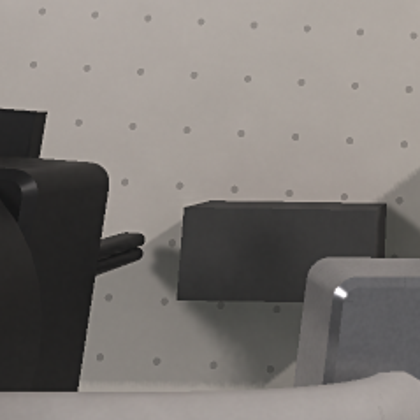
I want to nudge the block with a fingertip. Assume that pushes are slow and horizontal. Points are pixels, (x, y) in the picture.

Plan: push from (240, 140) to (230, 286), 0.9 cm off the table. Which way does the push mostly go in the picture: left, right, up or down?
down

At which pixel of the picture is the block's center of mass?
(286, 249)

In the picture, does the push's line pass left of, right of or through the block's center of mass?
Left of it

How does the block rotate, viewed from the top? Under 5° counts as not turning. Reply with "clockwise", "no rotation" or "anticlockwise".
anticlockwise
